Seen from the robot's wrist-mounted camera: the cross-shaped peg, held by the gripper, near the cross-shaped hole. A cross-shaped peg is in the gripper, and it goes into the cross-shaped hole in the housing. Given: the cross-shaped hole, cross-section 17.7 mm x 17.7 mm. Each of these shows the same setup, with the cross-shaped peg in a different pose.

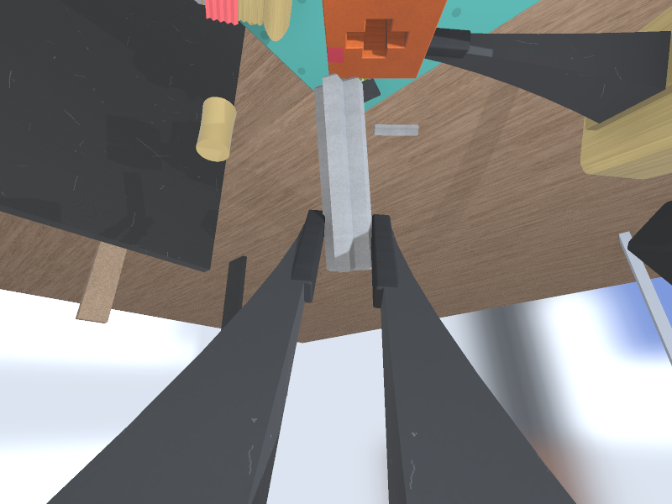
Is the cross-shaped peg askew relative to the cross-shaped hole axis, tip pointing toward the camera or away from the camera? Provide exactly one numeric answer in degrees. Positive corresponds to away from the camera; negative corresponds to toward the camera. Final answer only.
-2.1
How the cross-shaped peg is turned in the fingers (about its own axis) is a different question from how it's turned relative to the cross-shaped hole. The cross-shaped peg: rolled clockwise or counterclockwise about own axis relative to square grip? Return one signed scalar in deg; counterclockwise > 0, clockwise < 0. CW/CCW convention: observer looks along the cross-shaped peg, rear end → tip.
18.9
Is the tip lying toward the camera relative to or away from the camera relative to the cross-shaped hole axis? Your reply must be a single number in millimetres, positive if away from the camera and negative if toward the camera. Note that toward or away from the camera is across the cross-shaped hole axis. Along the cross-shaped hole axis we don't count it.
12

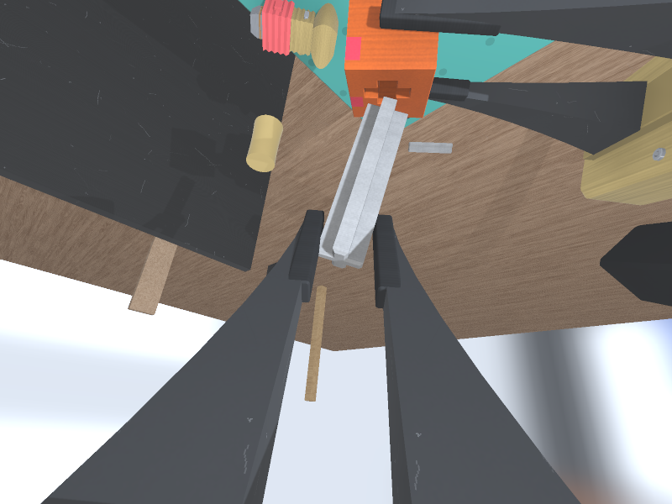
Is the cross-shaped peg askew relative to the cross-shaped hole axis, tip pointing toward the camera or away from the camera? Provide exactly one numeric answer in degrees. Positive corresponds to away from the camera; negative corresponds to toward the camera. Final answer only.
18.6
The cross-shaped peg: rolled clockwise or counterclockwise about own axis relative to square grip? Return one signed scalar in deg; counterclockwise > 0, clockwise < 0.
-2.0
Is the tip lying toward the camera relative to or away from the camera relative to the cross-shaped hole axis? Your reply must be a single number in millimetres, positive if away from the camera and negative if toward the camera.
-4

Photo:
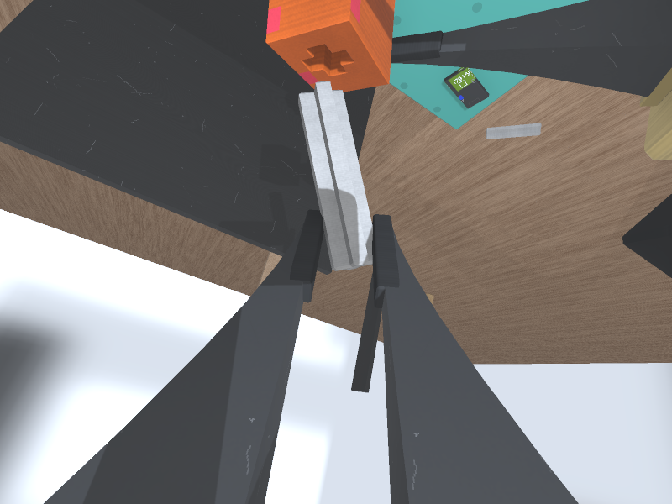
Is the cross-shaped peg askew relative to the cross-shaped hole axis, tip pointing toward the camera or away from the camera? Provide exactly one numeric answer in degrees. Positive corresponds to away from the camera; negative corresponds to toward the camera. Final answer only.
6.6
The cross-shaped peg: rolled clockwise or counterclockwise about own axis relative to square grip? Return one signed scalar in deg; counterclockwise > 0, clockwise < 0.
-10.8
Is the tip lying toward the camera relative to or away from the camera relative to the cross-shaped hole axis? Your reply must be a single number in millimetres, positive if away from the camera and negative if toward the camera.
-3

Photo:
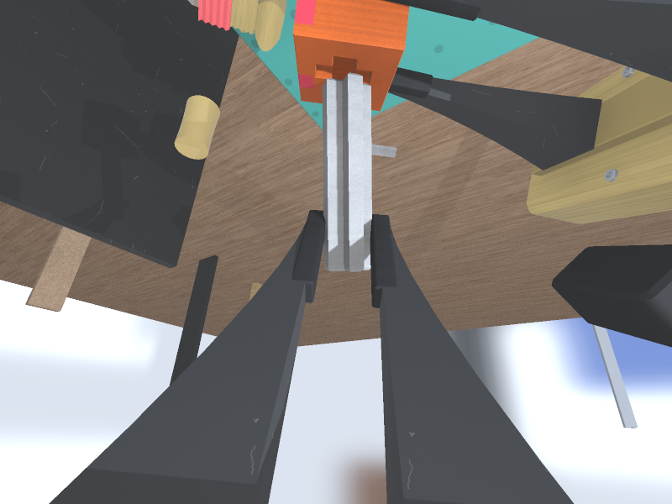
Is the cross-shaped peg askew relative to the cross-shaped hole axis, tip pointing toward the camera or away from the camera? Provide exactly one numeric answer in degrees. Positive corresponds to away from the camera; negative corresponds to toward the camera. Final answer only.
-3.6
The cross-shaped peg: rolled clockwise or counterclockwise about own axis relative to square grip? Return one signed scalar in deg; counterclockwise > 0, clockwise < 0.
-20.3
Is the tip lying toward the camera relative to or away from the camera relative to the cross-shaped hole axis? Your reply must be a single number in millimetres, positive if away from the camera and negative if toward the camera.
2

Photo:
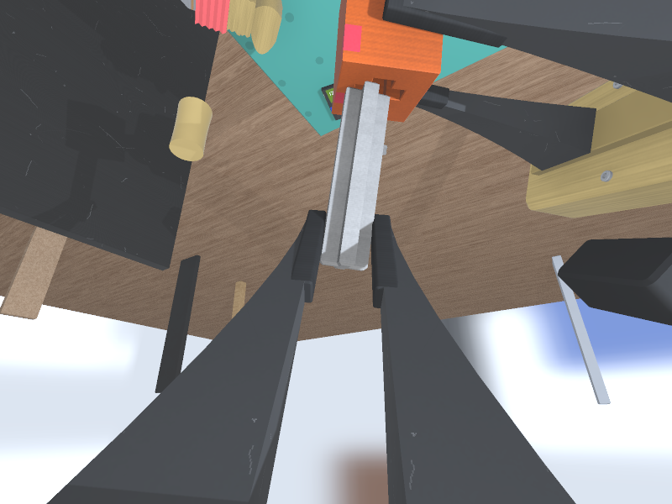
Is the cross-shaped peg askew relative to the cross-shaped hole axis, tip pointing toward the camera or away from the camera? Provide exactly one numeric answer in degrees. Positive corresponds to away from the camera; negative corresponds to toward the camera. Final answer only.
6.3
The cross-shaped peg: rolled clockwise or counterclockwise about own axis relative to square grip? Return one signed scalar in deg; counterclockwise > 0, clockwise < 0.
-9.4
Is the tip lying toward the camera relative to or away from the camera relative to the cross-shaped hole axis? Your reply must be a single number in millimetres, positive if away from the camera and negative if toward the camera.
-2

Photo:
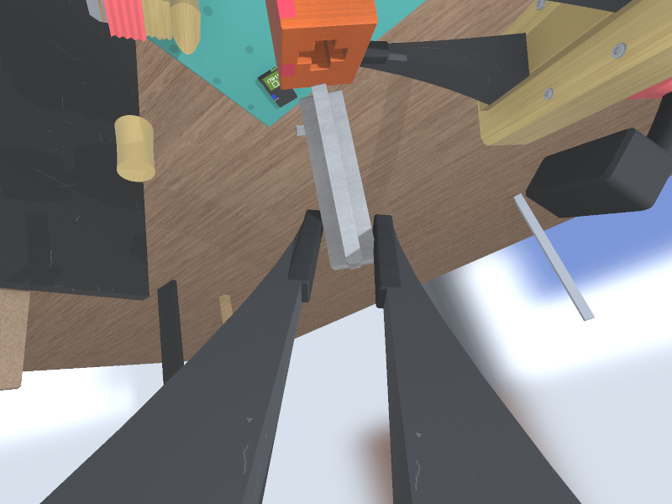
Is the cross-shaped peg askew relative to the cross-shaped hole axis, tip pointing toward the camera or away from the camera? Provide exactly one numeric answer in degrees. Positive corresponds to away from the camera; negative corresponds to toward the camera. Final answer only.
9.9
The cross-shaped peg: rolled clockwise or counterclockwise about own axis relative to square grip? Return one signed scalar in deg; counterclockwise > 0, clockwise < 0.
2.3
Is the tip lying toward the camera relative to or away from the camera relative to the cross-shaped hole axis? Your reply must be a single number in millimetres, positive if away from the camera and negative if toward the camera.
-2

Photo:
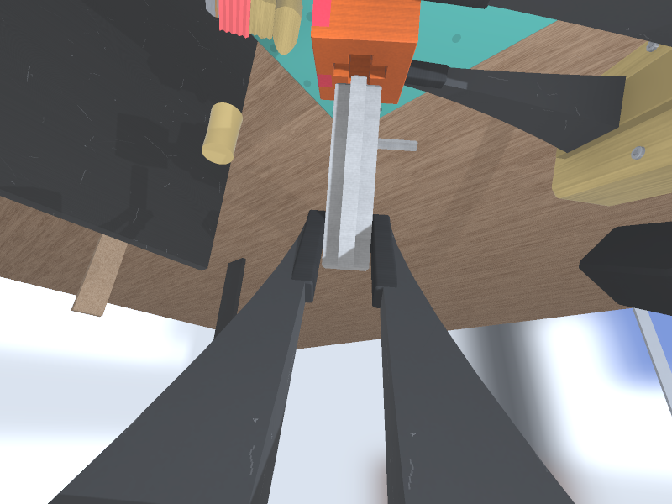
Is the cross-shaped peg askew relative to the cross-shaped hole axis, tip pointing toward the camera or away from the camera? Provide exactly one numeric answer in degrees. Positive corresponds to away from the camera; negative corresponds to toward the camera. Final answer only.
0.0
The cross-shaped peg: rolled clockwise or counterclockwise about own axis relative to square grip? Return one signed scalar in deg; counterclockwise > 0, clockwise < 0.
0.0
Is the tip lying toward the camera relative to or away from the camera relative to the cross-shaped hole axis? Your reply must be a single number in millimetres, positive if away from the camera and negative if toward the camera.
0

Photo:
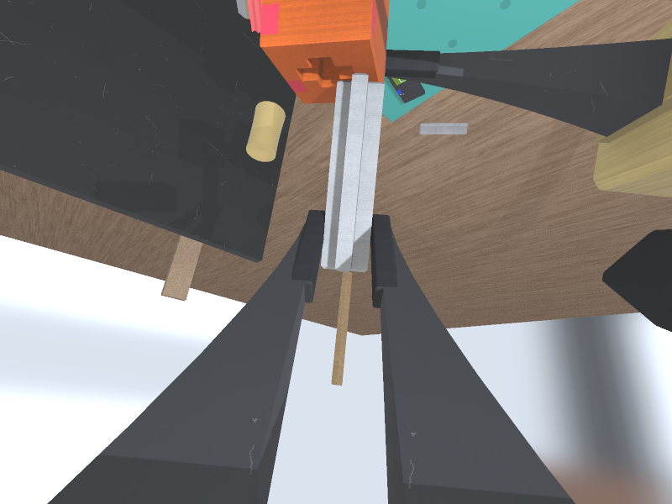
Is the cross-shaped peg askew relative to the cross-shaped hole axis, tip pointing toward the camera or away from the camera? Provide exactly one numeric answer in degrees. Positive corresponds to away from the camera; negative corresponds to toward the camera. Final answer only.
-0.4
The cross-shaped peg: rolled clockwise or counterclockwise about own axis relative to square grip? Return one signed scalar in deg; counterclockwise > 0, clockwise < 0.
3.8
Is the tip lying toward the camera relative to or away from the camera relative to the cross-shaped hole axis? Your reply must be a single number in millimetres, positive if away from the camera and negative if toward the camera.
4
